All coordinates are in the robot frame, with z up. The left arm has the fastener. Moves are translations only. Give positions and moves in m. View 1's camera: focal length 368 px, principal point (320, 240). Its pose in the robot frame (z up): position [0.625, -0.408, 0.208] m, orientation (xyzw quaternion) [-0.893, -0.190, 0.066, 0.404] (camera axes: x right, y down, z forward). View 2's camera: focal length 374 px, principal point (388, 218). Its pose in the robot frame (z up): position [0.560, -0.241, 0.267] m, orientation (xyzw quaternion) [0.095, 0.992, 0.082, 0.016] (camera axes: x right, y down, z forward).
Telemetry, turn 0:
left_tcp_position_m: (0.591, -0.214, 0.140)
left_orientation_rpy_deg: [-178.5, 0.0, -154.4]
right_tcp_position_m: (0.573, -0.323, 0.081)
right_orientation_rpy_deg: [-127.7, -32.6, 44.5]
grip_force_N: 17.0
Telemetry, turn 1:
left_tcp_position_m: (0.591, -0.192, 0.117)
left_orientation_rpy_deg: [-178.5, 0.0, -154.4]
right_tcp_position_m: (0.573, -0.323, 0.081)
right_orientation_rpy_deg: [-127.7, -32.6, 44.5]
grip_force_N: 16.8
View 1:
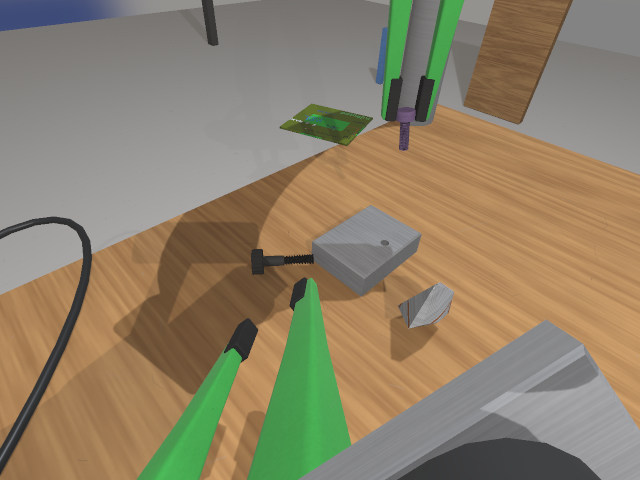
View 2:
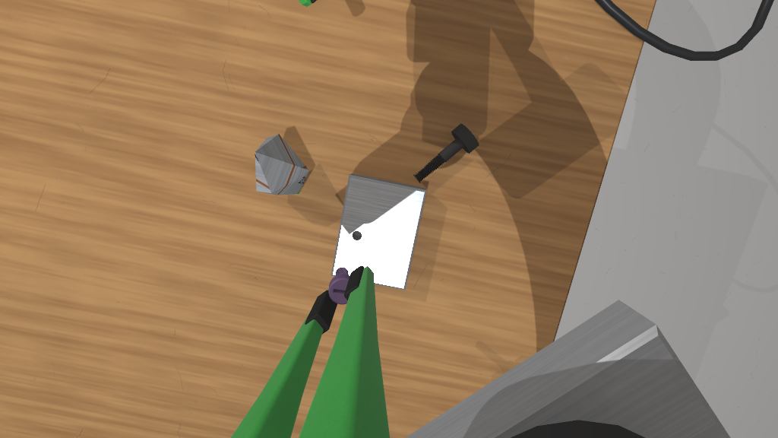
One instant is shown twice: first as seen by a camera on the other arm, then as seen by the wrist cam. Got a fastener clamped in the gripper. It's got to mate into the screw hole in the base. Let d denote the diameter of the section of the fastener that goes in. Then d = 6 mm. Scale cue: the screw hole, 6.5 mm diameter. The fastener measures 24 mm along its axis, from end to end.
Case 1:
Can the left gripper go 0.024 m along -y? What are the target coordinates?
(0.591, -0.216, 0.117)

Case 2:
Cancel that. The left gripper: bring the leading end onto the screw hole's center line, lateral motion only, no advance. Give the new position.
(0.591, -0.193, 0.117)
